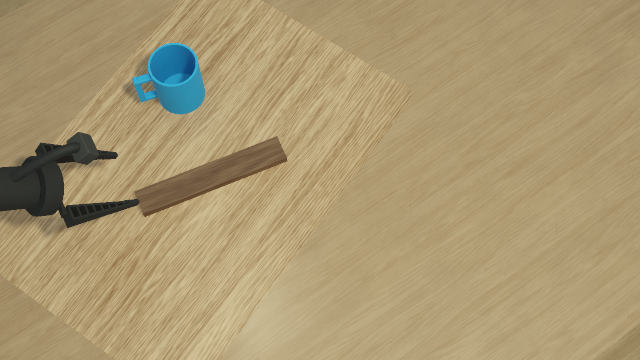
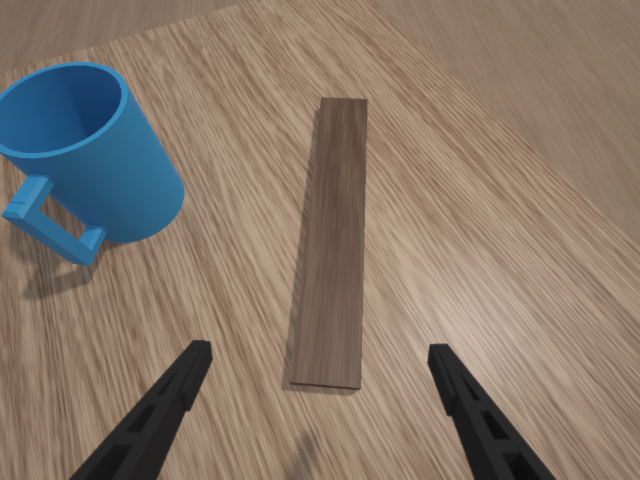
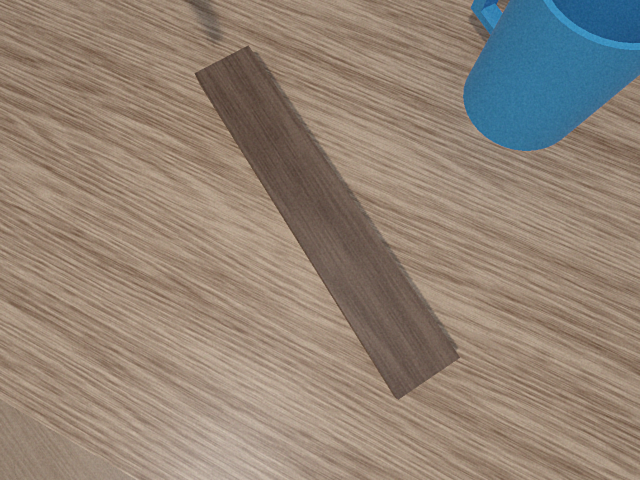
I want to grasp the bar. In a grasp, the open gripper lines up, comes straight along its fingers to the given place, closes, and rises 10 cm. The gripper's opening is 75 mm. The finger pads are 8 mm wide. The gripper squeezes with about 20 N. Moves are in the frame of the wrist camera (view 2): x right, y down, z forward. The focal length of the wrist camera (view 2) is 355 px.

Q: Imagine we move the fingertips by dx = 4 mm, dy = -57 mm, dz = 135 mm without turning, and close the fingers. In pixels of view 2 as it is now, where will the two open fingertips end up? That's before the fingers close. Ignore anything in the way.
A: (274, 213) and (377, 214)

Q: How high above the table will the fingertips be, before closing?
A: 12 mm

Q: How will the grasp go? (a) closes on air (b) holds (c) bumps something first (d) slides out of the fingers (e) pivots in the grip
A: b

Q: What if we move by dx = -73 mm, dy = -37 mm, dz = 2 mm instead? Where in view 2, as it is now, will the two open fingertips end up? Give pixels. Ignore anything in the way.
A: (9, 245) and (218, 246)

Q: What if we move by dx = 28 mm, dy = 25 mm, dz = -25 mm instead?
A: (284, 467) and (556, 473)

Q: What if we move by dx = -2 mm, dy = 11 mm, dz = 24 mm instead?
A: (224, 358) and (405, 361)

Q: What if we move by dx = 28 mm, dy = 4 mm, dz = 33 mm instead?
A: (297, 335) and (467, 337)

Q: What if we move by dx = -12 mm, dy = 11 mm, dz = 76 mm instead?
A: (232, 327) and (365, 329)

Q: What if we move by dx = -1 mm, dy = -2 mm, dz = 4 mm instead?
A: (213, 342) and (423, 345)

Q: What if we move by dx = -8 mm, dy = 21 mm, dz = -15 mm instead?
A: (169, 433) and (415, 437)
